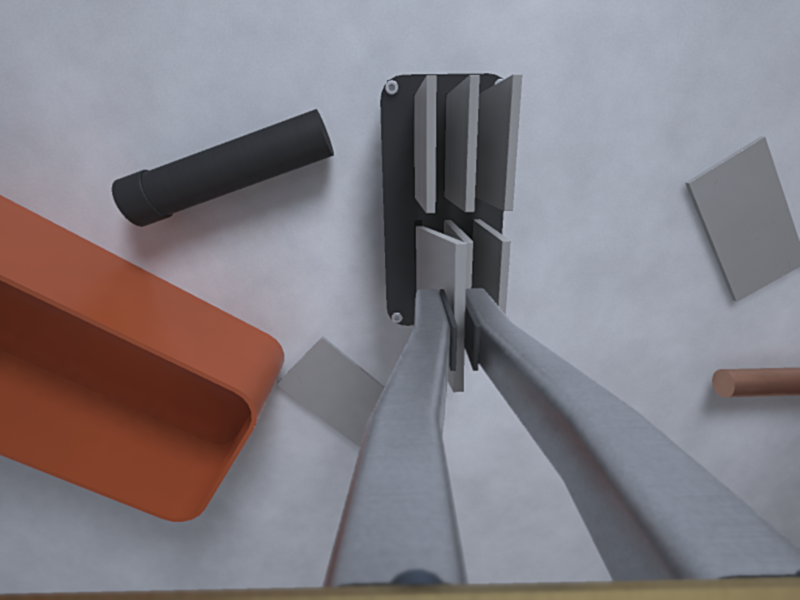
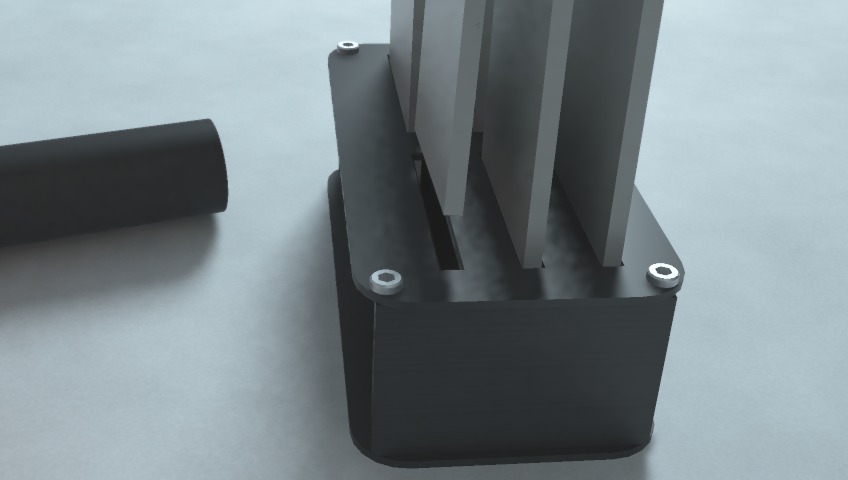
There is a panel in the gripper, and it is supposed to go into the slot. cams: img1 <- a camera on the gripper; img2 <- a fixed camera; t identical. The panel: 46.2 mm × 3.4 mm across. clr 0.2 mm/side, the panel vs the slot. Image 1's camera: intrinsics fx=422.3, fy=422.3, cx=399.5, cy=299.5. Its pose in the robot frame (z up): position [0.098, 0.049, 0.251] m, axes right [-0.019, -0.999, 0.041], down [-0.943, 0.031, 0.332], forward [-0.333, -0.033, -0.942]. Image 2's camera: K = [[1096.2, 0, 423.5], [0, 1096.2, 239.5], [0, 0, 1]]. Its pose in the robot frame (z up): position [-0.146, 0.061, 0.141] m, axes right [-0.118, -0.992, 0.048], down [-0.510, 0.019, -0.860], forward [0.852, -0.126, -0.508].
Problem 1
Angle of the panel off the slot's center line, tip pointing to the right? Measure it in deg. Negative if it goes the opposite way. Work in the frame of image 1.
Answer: -5

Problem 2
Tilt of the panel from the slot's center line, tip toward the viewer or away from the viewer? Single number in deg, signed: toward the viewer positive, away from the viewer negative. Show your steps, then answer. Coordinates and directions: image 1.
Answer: Tip at (419, 272)
50 mm back along its center line: (436, 293)
If it were straight, that would be at (430, 307)
The difference has a component of 10.9 px toward the viewer
At about 2.4 px/mm, that's 10.9 / 2.4 = 4.5 mm
Its back end leans asin(4.5 / 50) = 5° that way, so its tip points away from the viewer
Final answer: -5

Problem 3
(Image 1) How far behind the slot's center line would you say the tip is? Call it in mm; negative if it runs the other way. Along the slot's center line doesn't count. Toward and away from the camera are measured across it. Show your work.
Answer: Image 1: tip at (419, 272), slot at (419, 265)
Image 2: tip at (436, 168), slot at (435, 205)
Let g be the gap along the axis, d the offset away from image 1's camera, and s the offset to the right in image 1
s ≈ -0.8 mm
In image 1 it looks 3.5 mm out along the axis: 0.27 g + 0.96 d + 0.01 s = 3.5
In image 2 it looks 7.1 mm out along the axis: 0.88 g - 0.43 d + 0.21 s = 7.1
Solving: g = 8.8 mm, d = 1.2 mm
Final answer: 1.2

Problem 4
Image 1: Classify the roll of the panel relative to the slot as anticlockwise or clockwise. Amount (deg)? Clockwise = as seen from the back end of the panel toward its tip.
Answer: clockwise, 1°
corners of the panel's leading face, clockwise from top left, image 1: (416, 226), (422, 226), (423, 316), (416, 317)
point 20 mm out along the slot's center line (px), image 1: (422, 276)
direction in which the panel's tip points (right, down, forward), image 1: [-0.09, -0.22, 0.97]
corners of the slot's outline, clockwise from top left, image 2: (412, 153), (430, 153), (462, 268), (441, 269)
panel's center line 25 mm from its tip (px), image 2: (448, 40)
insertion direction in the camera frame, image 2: [-0.05, 0.86, 0.51]
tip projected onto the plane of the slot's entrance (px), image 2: (433, 209)
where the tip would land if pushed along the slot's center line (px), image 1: (418, 268)
